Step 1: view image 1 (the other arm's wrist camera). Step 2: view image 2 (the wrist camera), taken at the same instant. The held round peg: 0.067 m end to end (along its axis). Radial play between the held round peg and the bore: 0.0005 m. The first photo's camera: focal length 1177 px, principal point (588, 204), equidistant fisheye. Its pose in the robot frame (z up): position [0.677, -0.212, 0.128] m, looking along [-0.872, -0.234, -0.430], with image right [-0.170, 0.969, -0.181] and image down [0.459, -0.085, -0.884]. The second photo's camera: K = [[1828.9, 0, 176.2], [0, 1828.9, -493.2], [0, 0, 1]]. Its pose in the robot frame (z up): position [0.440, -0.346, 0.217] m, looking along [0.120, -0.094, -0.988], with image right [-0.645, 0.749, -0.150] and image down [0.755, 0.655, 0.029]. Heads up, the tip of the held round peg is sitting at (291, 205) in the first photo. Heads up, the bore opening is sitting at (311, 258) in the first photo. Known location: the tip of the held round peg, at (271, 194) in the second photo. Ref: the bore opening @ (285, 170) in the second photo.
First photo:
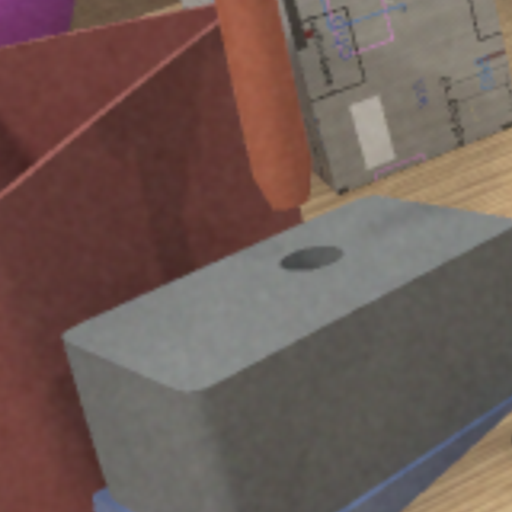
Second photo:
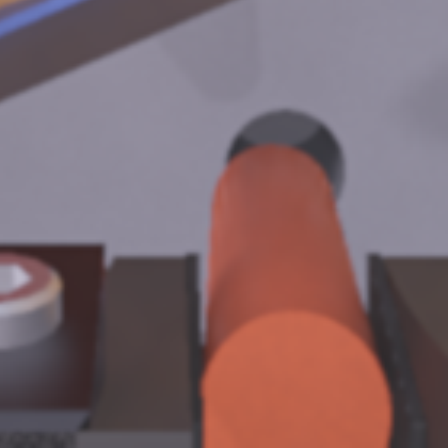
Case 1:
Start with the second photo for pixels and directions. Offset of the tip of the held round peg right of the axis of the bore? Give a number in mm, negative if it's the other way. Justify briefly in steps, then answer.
Tip at (271, 194), bore at (285, 170)
Gap along the axis ≈ 10.6 mm
Pushed straight in, it lands at (268, 158)
Its miss has a component of 15.7 px left
Scale that way ≈ 10.02 px/mm
Offset = 15.7 / 10.02 = 1.6 mm
So: -1.6
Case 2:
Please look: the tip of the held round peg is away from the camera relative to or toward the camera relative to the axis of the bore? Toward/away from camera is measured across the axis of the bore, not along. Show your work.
The second photo: tip at (271, 194), bore at (285, 170)
The first photo: tip at (291, 205), bore at (311, 258)
Let g be the gap along the axis, d the offset away from the second photo's camera, and s the offset to the right in the second photo
s ≈ -1.6 mm
In the second photo it looks 2.0 mm out along the axis: 0.32 g + 0.95 d + 0.01 s = 2.0
In the first photo it looks 10.2 mm out along the axis: 0.94 g - 0.32 d + 0.11 s = 10.2
Solving: g = 10.6 mm, d = -1.4 mm
So: toward
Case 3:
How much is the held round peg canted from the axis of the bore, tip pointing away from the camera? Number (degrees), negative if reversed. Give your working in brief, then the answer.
If it were straight, the held round peg would be seen about 19° from end-on
It's seen about 10° from end-on
Its back end leans 19 - 10 = 9° toward the camera, so its tip points away from the camera
So: 9
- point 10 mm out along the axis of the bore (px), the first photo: (302, 207)
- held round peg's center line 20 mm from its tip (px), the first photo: (266, 97)
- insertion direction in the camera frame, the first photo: [0.10, 0.94, 0.33]
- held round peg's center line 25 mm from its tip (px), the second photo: (277, 253)
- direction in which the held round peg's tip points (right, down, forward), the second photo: [0.03, 0.18, 0.98]
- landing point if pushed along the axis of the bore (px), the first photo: (301, 258)
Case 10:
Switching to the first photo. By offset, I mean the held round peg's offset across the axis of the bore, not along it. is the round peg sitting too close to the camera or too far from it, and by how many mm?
too far from the camera, 0.8 mm
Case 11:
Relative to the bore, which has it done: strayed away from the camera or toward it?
away
